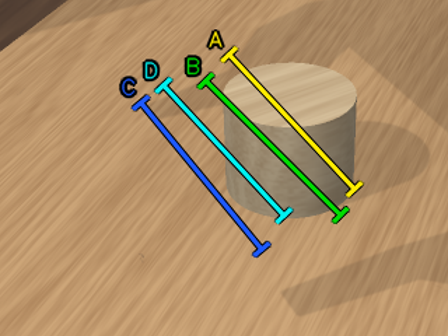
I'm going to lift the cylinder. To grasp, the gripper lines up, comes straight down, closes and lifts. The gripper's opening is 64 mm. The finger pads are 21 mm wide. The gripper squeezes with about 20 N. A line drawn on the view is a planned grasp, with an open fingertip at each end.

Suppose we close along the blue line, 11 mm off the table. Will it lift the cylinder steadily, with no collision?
No
